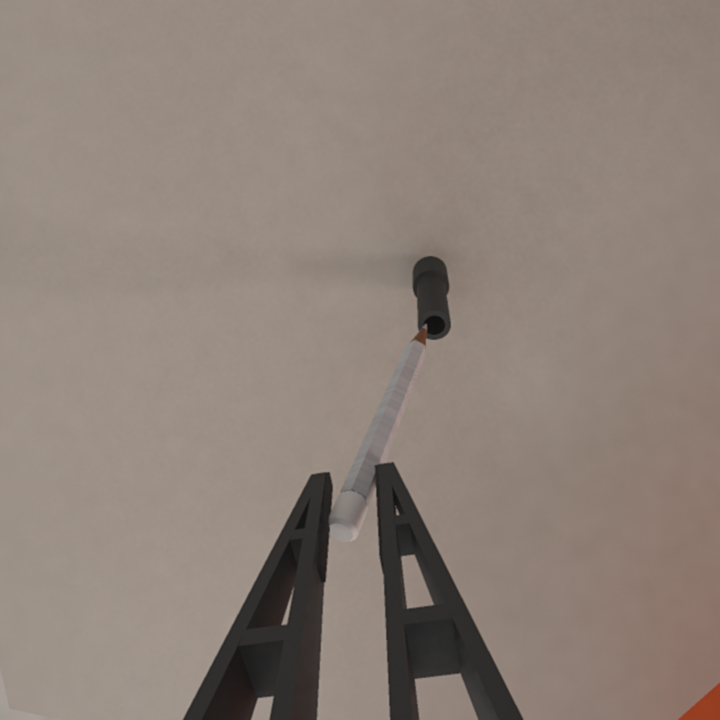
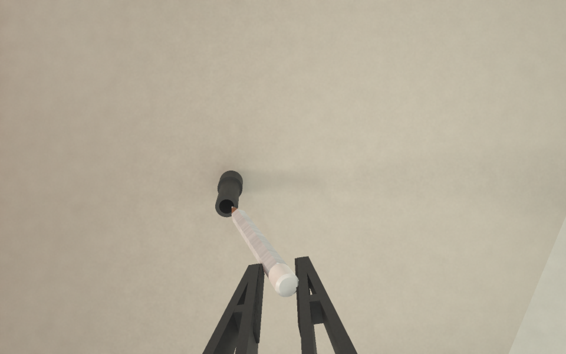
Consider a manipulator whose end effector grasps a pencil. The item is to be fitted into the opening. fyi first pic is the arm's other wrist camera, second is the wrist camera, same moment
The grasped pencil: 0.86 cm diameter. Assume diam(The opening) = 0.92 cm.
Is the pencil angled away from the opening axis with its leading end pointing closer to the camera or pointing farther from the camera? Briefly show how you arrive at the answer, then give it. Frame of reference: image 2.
Leading end at (232, 207)
50 mm back along its center line: (249, 232)
If it were straight, that would be at (227, 238)
The difference has a component of 8.9 px closer to the camera
At about 1.93 px/mm, that's 8.9 / 1.93 = 4.6 mm
Its tail end leans asin(4.6 / 50) = 5° that way, so its leading end points farther from the camera
Final answer: farther
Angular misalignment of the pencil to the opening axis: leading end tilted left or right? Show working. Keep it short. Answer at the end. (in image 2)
Leading end at (232, 207)
50 mm back along its center line: (249, 232)
If it were straight, that would be at (227, 238)
The difference has a component of 20.7 px right
At about 2.06 px/mm, that's 20.7 / 2.06 = 10.0 mm
Its tail end leans asin(10.0 / 50) = 12° that way, so its leading end points left
Final answer: left
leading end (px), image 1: (426, 324)
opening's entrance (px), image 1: (434, 325)
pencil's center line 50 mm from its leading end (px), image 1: (397, 393)
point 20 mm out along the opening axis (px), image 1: (436, 348)
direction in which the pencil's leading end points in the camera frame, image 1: [0.30, -0.52, 0.80]
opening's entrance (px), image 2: (226, 206)
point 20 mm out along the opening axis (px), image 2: (224, 217)
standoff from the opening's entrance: 0.6 mm
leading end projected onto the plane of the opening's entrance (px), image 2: (232, 206)
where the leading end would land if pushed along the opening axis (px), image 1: (426, 324)
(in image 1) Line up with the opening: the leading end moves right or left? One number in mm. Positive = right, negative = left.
3.4
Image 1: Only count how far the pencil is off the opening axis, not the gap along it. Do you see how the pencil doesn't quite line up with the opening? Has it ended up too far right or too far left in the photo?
It's ended up too far left.
